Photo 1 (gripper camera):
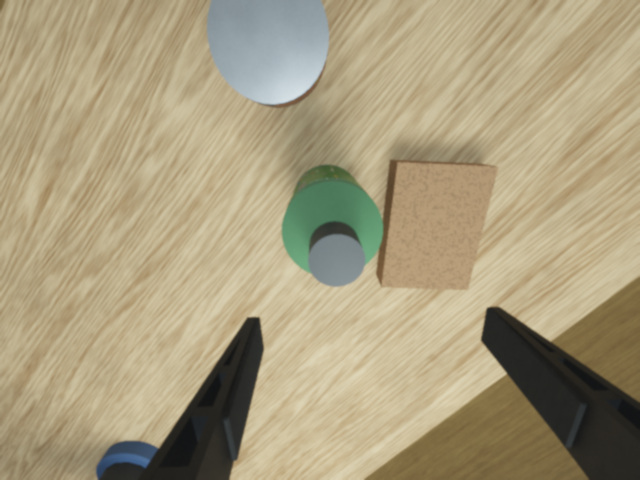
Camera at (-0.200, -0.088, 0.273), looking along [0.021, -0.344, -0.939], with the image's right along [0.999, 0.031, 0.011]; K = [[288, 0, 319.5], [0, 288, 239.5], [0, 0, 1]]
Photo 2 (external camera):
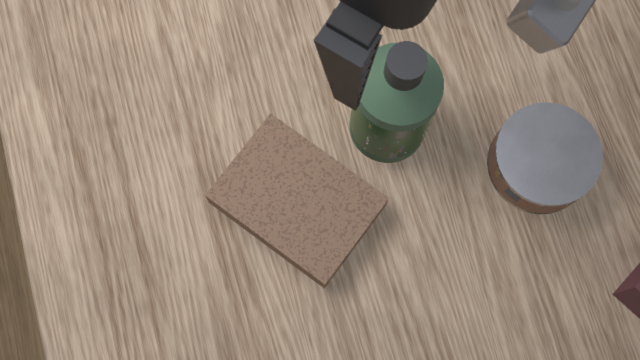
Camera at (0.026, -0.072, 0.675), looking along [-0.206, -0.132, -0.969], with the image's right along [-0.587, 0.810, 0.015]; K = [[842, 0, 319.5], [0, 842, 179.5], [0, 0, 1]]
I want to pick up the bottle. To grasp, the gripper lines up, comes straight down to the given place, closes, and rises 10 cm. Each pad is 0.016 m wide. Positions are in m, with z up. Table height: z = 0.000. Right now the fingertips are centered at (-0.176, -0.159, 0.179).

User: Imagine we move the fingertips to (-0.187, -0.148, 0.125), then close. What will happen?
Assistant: It's held firmly, and lifts cleanly.

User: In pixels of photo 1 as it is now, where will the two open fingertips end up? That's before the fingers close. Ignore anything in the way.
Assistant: (259, 253) and (416, 246)

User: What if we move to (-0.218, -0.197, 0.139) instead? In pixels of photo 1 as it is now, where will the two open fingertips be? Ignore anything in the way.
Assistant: (203, 340) and (356, 333)

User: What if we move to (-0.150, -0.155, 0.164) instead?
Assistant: (327, 302) and (525, 294)

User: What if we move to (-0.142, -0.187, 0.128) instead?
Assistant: (337, 317) and (483, 311)

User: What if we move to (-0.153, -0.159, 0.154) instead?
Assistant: (320, 299) and (502, 292)

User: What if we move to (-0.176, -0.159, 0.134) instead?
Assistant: (277, 278) and (437, 271)

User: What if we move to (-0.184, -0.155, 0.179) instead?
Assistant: (243, 323) and (467, 313)

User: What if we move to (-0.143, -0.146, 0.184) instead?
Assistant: (350, 313) and (590, 303)
